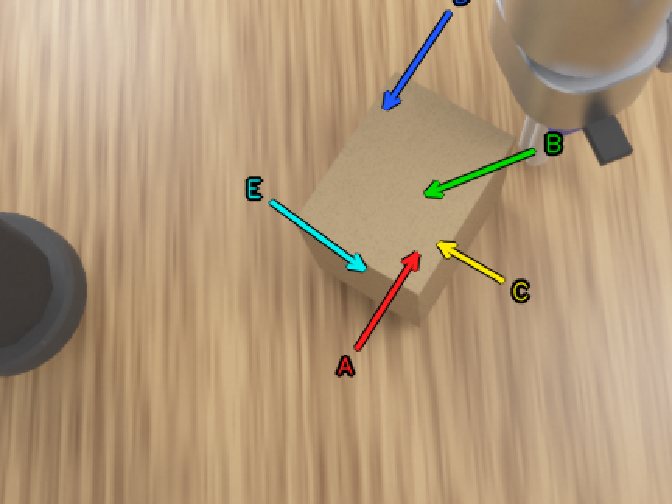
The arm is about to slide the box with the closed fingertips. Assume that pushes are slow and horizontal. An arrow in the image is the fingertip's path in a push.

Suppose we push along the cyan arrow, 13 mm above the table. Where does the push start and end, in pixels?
From [272, 202] to [363, 268]

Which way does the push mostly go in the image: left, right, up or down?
right

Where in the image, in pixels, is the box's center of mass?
[408, 208]

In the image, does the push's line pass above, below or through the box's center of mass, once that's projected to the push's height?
Below it

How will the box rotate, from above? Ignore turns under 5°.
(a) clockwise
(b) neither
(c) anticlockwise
c
